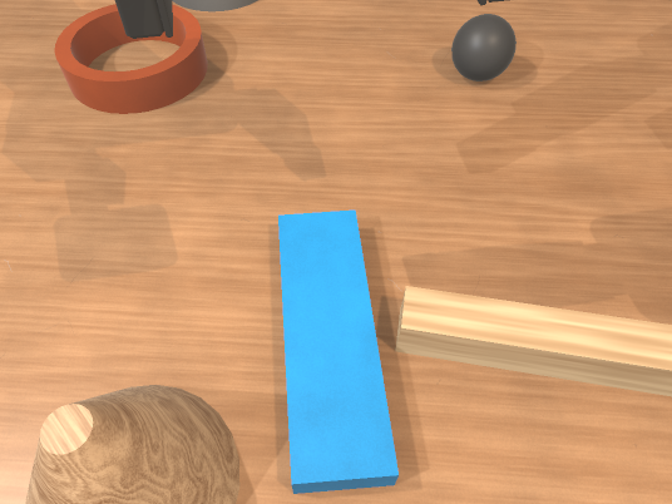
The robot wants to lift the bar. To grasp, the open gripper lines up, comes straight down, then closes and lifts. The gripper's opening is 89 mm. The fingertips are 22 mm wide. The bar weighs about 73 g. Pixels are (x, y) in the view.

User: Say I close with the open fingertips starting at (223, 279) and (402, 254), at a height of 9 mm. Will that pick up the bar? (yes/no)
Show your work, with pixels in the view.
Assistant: Way in: clear.
The fingers overlap it by 7 mm from their tips.
Width at the pads: 40 mm
Once gripped, the pads press on it head-on.
Weight: about 73 g
Center of mass: (328, 332), 37 mm horizontally from the middle of where it's gripped
The pads can hold that.
Answer: yes
